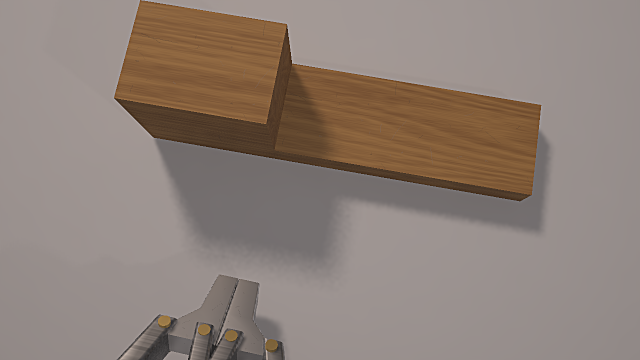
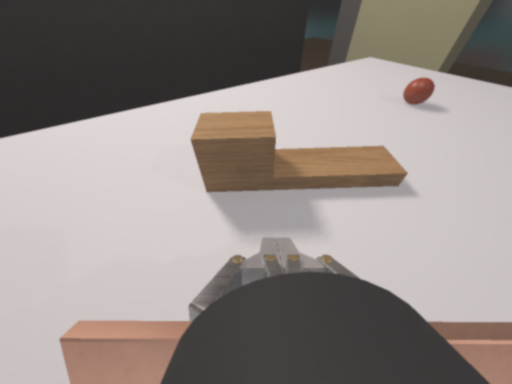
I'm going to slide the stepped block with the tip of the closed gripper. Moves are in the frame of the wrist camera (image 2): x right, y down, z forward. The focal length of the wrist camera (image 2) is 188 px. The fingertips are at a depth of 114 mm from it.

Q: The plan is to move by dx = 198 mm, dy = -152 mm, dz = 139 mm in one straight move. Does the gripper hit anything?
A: Yes
